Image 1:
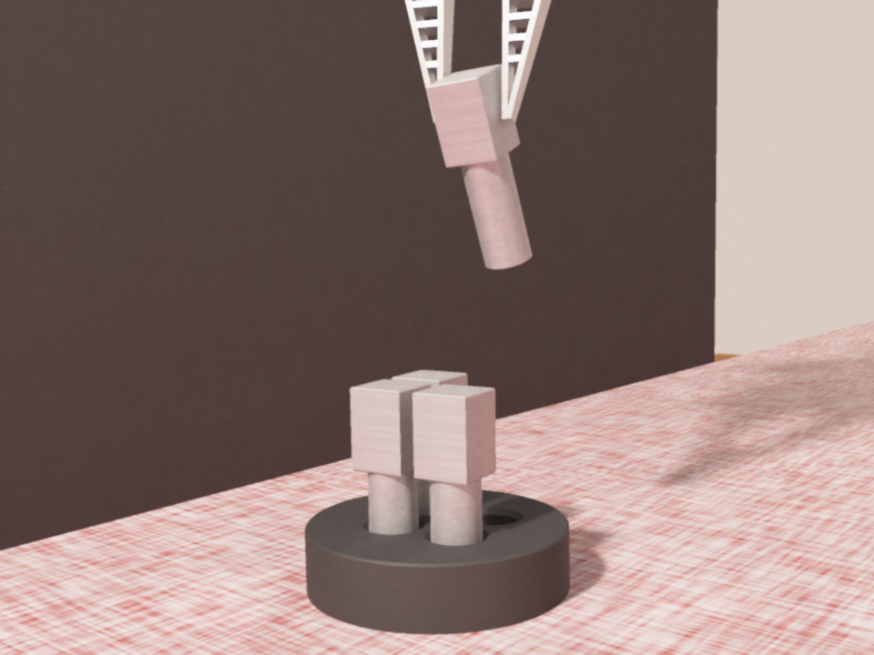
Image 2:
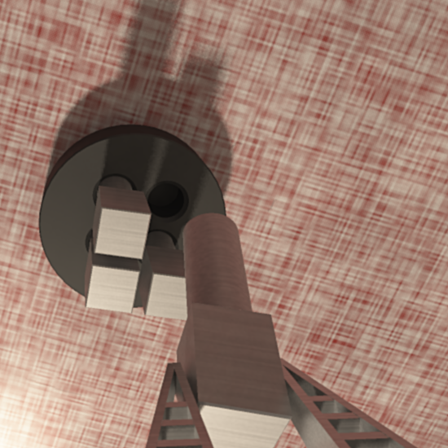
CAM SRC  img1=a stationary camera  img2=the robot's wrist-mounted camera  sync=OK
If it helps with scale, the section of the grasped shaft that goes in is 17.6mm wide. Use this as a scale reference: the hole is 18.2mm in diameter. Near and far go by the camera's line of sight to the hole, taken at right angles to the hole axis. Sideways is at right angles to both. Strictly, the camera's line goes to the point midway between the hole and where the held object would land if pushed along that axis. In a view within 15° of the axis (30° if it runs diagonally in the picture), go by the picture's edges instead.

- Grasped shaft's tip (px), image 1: (508,259)
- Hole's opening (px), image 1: (492,516)
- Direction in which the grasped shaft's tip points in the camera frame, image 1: [0.25, 0.90, 0.35]
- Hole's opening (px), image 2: (166,202)
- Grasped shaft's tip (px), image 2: (210,234)
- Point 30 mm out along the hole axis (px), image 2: (176,224)
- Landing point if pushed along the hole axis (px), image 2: (168,161)
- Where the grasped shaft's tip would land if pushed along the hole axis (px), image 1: (511,501)
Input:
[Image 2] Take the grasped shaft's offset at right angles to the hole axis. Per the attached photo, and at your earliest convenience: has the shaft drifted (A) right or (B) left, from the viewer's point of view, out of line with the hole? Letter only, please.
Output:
A
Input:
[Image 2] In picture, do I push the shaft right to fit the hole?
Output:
No
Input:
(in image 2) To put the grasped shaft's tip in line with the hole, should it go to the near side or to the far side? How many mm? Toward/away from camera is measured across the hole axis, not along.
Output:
Far side, 18.3 mm
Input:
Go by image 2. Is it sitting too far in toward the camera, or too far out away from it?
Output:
Too far in toward the camera
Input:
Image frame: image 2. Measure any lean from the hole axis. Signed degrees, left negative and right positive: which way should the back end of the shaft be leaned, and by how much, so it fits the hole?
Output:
+14°
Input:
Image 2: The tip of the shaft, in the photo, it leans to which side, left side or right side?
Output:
right
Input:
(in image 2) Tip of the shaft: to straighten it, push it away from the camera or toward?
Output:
Away
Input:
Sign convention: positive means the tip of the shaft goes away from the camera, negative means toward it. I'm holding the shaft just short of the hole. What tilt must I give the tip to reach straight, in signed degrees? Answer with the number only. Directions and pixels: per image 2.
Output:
14
